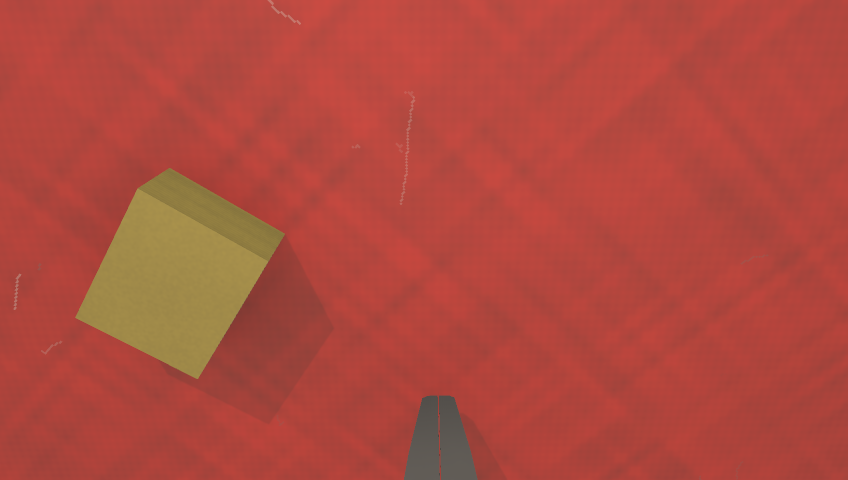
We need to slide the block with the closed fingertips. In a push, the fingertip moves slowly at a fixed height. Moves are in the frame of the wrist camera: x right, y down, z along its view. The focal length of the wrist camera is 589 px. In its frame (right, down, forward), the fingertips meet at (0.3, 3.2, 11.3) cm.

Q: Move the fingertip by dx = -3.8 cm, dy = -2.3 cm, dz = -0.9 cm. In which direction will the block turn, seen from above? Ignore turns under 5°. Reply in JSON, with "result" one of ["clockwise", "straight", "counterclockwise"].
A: {"result": "straight"}

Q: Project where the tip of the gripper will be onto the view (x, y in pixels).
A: (221, 291)

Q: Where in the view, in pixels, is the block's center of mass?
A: (183, 274)

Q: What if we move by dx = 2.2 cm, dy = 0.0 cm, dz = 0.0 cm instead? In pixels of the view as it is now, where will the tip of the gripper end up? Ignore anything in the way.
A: (555, 406)
